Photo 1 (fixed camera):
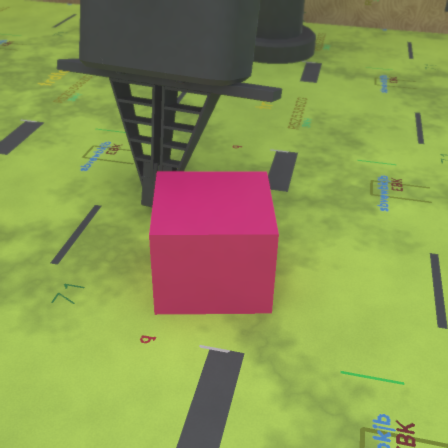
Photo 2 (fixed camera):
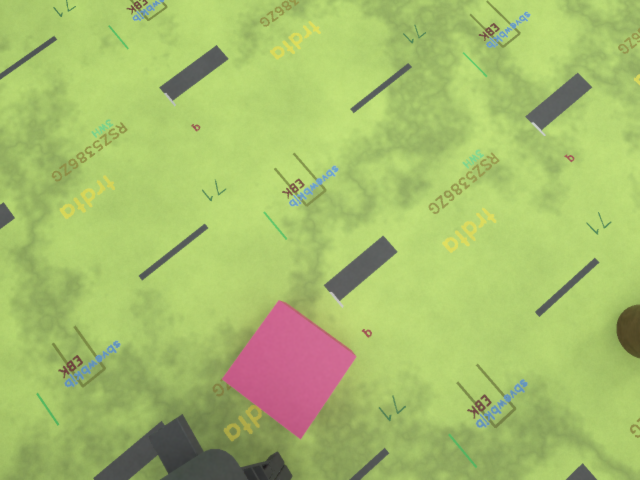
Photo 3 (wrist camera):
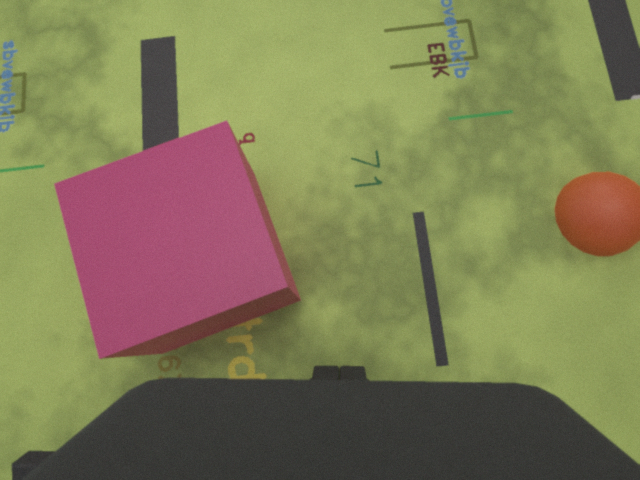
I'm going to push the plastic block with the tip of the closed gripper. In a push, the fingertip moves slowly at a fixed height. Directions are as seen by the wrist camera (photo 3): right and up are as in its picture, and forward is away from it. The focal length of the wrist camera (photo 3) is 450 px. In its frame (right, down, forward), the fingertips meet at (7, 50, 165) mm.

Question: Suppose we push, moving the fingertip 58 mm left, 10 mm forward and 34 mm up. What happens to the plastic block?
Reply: It slides, and turns clockwise by about 20° (seen from above).
